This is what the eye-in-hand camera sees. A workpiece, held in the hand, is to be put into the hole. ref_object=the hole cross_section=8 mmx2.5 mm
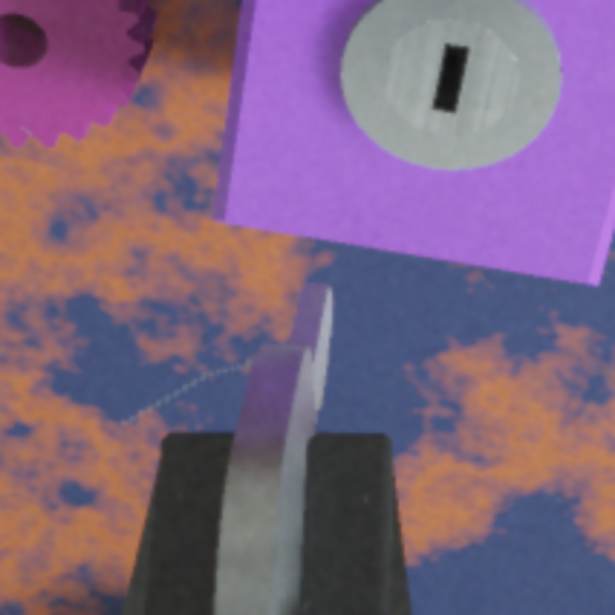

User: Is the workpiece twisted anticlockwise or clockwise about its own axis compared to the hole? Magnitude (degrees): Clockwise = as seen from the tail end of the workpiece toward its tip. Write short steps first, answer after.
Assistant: Across its tip, its midline runs from (306, 305) to (332, 306)
Matched to the hole, that would run from (306, 303) to (332, 308)
So it's rolled about 9° anticlockwise
=> 9° anticlockwise

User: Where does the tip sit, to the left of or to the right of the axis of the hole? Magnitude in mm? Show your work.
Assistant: Tip at (319, 305), hole at (450, 78)
Gap along the axis ≈ 25.9 mm
Pushed straight in, it lands at (345, 134)
Its miss has a component of 99.2 px to the left
Scale that way ≈ 9.84 px/mm
Offset = 99.2 / 9.84 = 10.1 mm
=> 10.1 mm left

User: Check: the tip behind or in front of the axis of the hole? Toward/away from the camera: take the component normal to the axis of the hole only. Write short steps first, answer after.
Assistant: Tip at (319, 305), hole at (450, 78)
Gap along the axis ≈ 25.9 mm
Pushed straight in, it lands at (345, 134)
Its miss has a component of 66.4 px away from the viewer
Scale that way ≈ 8.32 px/mm
Offset = 66.4 / 8.32 = 8.0 mm
=> Behind

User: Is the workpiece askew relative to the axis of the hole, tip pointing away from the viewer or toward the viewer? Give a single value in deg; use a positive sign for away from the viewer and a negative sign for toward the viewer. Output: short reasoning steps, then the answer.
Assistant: Tip at (319, 305)
30 mm back along its center line: (272, 542)
If it were straight, that would be at (274, 603)
The difference has a component of 54.7 px toward the viewer
At about 10.53 px/mm, that's 54.7 / 10.53 = 5.2 mm
Its tail end leans asin(5.2 / 30) = 10° that way, so its tip points away from the viewer
=> 10
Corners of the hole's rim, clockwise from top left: (445, 42), (470, 47), (456, 113), (431, 109)
